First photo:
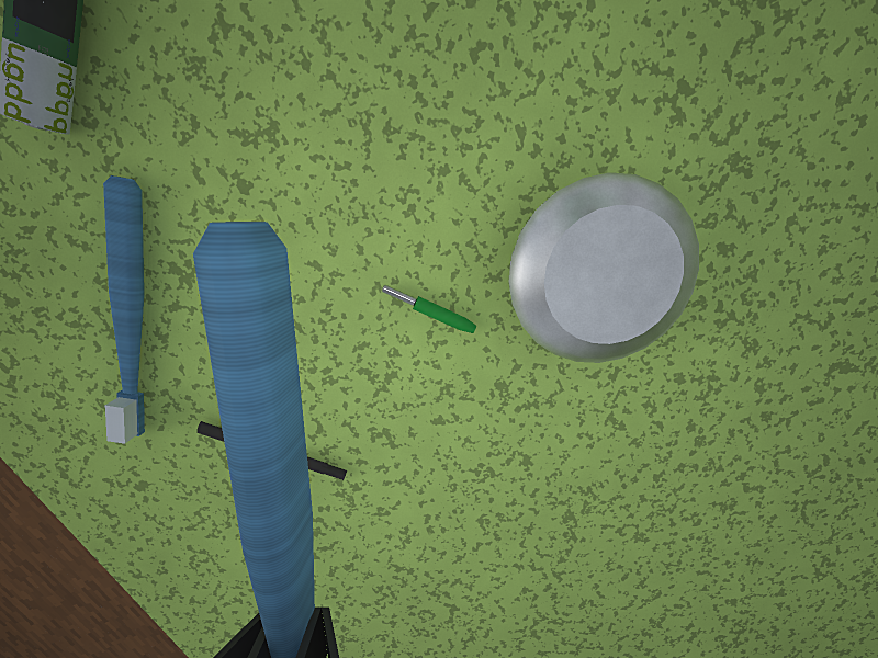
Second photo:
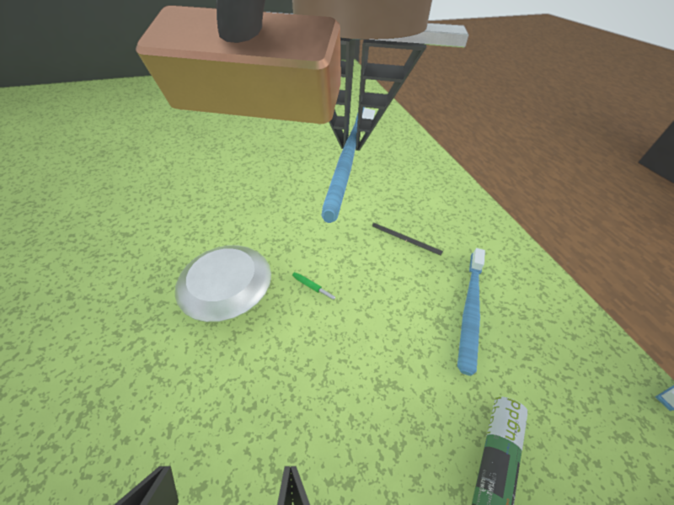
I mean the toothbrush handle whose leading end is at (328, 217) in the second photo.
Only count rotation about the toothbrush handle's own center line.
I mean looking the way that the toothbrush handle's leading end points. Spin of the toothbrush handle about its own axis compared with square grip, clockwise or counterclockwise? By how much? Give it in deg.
7.1° counterclockwise

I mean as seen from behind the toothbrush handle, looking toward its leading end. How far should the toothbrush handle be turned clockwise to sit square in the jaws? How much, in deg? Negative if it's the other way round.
7.1
